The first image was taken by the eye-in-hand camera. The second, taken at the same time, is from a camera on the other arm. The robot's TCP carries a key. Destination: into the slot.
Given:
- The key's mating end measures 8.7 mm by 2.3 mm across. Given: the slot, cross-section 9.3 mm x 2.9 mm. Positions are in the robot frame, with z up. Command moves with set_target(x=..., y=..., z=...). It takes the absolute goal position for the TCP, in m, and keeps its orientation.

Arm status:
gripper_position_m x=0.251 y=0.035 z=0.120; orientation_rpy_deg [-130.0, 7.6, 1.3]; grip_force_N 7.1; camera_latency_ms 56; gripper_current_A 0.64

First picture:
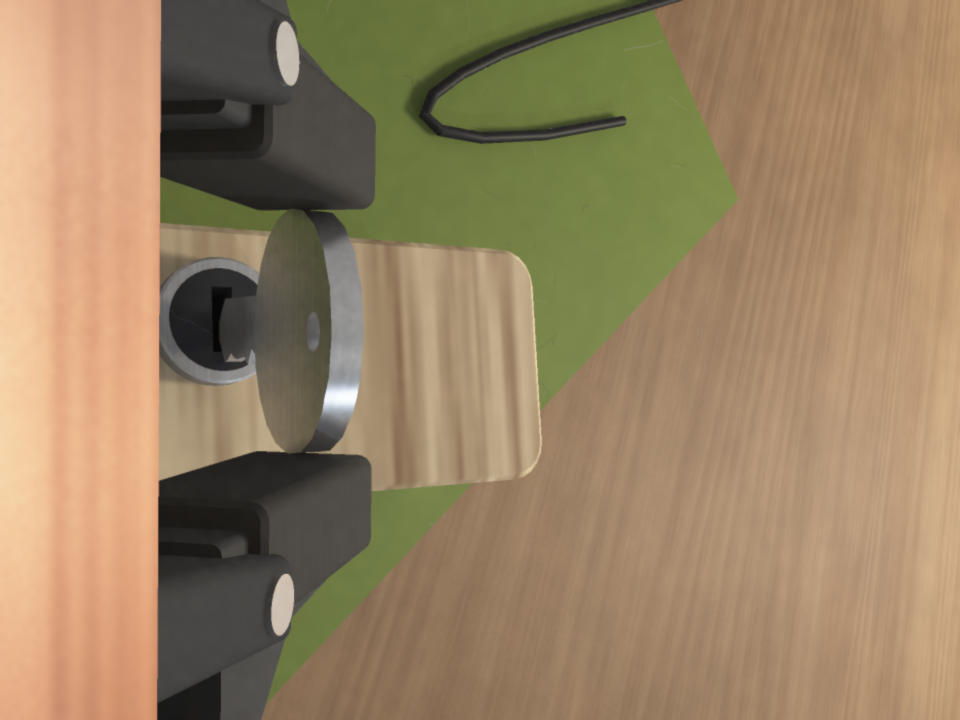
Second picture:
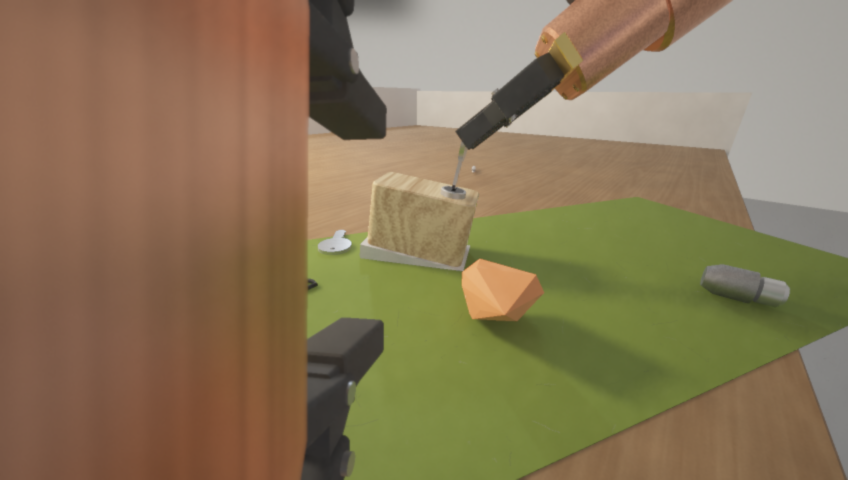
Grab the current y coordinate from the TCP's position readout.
0.035 m
